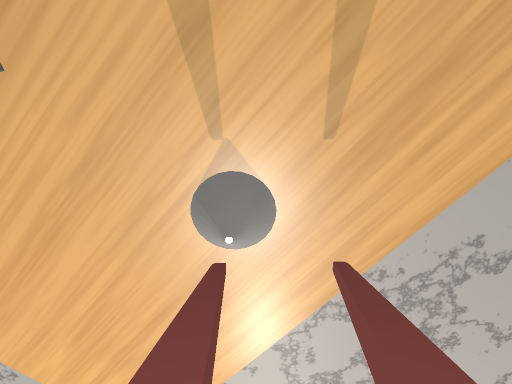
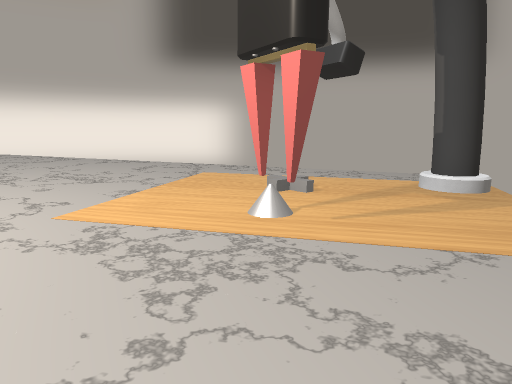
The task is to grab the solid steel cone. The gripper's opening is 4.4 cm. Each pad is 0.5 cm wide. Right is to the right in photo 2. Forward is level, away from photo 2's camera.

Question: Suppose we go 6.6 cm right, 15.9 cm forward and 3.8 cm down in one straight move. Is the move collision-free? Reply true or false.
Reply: false
